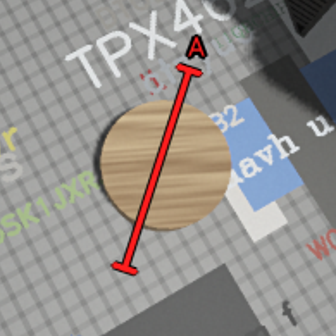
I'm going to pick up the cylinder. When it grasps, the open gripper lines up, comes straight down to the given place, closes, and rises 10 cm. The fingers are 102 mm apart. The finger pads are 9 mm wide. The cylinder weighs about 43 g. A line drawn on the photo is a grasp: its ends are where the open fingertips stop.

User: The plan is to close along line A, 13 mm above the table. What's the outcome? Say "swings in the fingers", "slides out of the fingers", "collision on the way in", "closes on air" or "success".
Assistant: success
